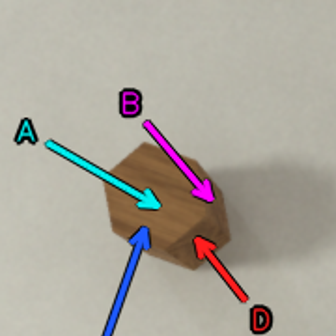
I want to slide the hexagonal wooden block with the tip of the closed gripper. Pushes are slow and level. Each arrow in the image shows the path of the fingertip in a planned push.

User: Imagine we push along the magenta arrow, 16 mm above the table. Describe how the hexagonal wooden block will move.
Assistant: It slides, and turns clockwise by about 50° (seen from above).
